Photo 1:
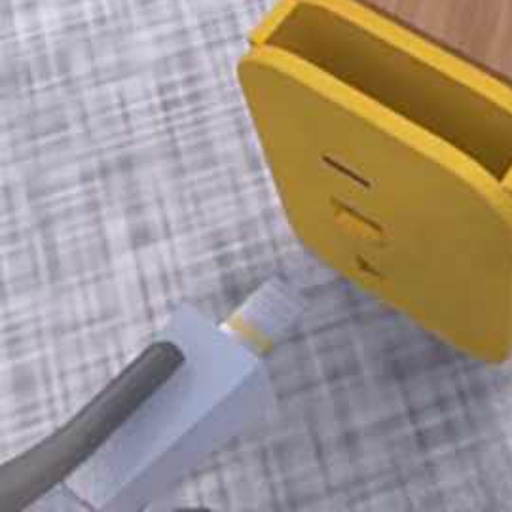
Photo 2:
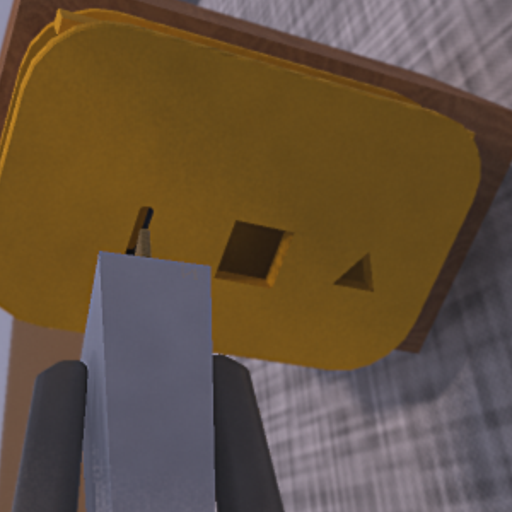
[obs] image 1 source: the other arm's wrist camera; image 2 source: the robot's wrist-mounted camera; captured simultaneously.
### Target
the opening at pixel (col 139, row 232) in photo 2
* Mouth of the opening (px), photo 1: x=346, y=171
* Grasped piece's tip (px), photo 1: x=292, y=290
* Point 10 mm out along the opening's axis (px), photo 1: x=311, y=216
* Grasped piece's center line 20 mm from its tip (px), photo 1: x=198, y=384
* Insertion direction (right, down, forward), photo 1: [0.55, -0.72, 0.43]
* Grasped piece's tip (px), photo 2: x=139, y=255
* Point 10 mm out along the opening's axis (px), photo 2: x=150, y=262
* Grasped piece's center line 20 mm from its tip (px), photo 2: x=143, y=363
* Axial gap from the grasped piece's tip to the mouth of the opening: 24 mm
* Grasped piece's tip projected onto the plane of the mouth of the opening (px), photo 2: x=113, y=184
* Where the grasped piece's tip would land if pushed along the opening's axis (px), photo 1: x=379, y=175

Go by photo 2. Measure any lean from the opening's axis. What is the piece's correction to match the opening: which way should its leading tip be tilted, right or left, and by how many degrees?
Left, 9.7 degrees

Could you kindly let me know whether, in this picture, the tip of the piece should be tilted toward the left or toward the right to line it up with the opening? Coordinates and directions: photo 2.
The tip should be tilted toward the left.

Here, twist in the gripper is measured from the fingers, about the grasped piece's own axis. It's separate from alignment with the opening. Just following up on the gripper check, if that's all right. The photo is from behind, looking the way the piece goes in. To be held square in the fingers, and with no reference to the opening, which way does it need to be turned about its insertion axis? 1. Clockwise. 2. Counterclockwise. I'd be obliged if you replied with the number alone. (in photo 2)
2

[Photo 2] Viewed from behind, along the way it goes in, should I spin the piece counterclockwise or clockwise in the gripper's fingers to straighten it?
counterclockwise

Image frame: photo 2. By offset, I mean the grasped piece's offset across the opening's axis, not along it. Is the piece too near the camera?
Yes

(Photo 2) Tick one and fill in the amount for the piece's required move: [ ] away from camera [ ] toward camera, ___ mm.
Away from camera, 10 mm

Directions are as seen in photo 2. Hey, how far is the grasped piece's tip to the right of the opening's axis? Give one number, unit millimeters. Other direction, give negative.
-1

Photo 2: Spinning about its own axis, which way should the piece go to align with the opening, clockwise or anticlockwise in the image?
It should go clockwise.

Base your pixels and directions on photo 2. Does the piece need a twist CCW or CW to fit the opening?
It needs an 8.1° twist CW.

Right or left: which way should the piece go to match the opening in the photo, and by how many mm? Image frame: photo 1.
Left, 5 mm

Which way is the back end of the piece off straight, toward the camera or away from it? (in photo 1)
Toward the camera, by 5.7°.

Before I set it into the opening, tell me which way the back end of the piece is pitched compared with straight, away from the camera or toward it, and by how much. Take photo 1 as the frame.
Toward the camera by 5.7°

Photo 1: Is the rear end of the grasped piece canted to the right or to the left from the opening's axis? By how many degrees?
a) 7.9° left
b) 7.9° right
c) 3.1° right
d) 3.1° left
a
